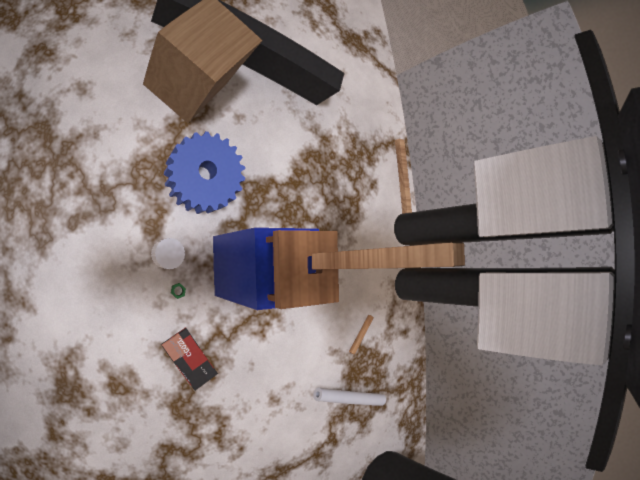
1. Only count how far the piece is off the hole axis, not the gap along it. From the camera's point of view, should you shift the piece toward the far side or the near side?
The near side
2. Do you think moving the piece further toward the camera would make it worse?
No
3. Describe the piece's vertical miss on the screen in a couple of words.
Too far up
